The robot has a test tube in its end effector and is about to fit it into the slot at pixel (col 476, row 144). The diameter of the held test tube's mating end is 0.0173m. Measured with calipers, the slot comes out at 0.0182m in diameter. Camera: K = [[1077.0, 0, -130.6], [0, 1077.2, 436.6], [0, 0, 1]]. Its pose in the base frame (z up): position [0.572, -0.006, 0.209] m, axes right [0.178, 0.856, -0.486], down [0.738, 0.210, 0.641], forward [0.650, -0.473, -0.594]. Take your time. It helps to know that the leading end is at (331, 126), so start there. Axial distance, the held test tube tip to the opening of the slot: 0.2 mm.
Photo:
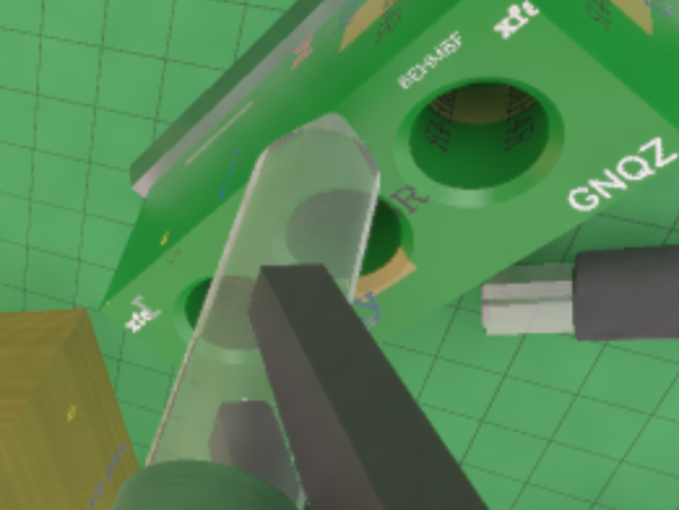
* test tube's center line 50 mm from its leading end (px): (268, 334)
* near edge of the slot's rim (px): (490, 88)
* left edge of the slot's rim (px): (408, 141)
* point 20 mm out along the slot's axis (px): (466, 226)
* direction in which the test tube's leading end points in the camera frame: [0.41, -0.70, 0.59]
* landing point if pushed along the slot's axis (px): (331, 125)
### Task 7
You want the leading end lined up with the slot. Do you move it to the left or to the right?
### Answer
right
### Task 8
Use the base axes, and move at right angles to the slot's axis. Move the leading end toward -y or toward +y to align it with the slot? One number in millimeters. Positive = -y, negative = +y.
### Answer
-19.9
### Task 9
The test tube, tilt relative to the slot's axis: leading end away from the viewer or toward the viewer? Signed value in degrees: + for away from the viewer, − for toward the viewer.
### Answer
+1
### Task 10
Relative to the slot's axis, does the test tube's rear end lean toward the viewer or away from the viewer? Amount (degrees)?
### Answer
toward, 1°
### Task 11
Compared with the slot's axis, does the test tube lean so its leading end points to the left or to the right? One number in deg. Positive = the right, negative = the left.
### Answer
+1
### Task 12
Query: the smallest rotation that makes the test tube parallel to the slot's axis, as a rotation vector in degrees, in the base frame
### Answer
[-1, 1, 0]
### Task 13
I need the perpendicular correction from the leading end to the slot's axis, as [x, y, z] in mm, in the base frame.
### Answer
[2.5, 19.9, -2.0]
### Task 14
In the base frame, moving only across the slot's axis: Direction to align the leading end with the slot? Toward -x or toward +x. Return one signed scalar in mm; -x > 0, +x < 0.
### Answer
-2.5
